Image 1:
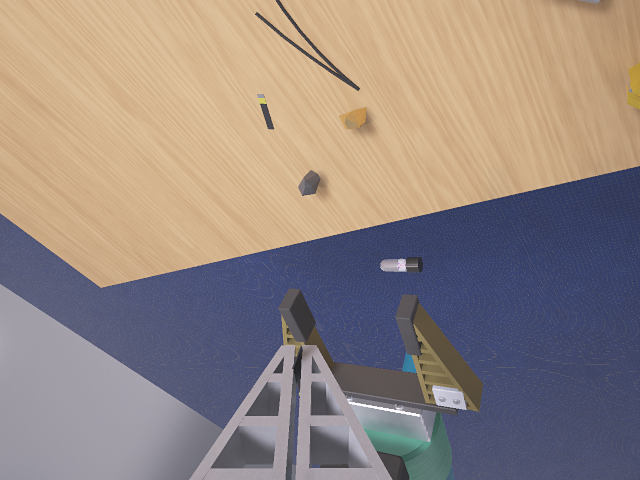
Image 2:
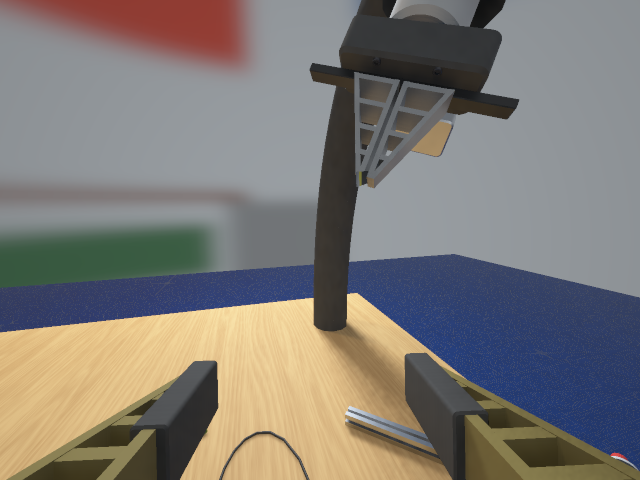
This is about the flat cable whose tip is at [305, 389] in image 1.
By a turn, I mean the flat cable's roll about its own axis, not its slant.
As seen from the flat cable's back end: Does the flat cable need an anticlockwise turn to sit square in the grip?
yes

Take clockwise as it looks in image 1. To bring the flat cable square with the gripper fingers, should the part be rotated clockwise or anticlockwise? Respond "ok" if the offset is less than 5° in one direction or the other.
anticlockwise
